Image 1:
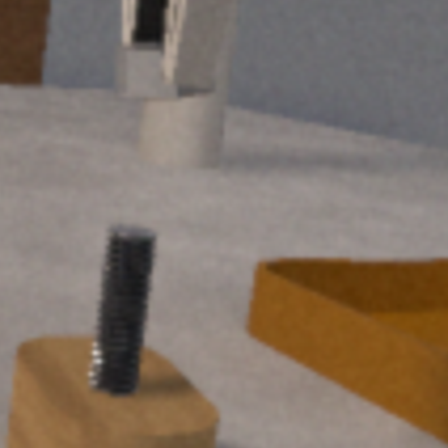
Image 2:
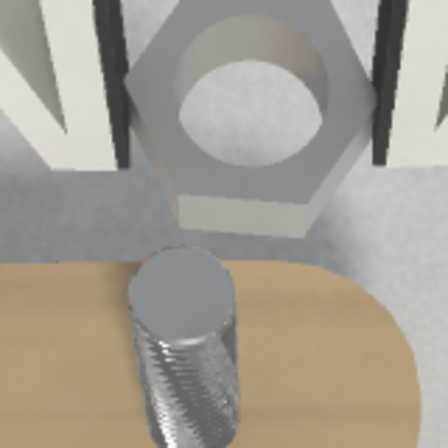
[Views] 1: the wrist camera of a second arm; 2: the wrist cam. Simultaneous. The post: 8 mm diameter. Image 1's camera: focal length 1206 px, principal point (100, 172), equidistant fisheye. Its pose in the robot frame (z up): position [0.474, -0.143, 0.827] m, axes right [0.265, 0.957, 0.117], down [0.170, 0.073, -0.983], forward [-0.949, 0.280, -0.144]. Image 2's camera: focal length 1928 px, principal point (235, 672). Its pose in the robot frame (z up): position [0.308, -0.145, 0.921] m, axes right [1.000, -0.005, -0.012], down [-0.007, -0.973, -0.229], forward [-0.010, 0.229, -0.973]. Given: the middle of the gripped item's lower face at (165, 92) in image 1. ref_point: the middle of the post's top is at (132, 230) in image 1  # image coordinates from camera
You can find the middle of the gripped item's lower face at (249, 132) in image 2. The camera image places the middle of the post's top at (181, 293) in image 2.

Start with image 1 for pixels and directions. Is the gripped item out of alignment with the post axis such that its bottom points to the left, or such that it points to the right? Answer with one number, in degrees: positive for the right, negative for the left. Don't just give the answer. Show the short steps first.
Bottom at (165, 92)
10 mm back along its center line: (163, 24)
If it were straight, that would be at (173, 24)
The difference has a component of 10.0 px to the left
At about 6.9 px/mm, that's 10.0 / 6.9 = 1.4 mm
Its top leans asin(1.4 / 10) = 8° that way, so its bottom points to the right
Answer: 8
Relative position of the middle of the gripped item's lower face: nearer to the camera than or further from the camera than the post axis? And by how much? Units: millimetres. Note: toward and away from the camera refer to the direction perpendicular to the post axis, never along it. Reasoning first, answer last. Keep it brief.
Image 1: bottom at (165, 92), post at (132, 230)
Image 2: bottom at (249, 132), post at (181, 293)
Let g be the gap along the axis, d the offset away from image 1's camera, and s the offset to the right in image 1
s ≈ 2.3 mm
In image 1 it looks 20.5 mm out along the axis: 0.98 g + 0.19 d = 20.5
In image 2 it looks 5.0 mm across the axis (right is positive): -0.92 d + 0.4 s = 5.0
Solving: g = 21.8 mm, d = -4.4 mm
Answer: nearer, 4.4 mm
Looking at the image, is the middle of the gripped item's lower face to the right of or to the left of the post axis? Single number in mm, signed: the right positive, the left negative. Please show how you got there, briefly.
Bottom at (165, 92), post at (132, 230)
Gap along the axis ≈ 21.7 mm
Pushed straight on, it lands at (147, 237)
Its miss has a component of 15.2 px to the right
Scale that way ≈ 6.66 px/mm
Offset = 15.2 / 6.66 = 2.3 mm
Answer: 2.3
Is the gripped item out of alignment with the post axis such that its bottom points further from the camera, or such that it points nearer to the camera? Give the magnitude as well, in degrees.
further, 4 deg
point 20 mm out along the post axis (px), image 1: (148, 99)
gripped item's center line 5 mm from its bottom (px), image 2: (251, 101)
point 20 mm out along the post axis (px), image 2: (169, 157)
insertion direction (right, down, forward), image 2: [0.01, 0.23, 0.97]
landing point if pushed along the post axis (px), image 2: (251, 283)
